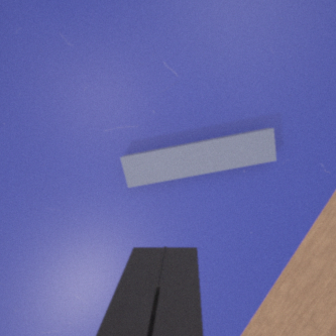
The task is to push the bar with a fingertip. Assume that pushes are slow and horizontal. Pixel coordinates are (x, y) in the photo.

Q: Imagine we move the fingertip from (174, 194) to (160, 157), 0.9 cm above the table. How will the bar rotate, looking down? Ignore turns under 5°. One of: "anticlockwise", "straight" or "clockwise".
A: clockwise
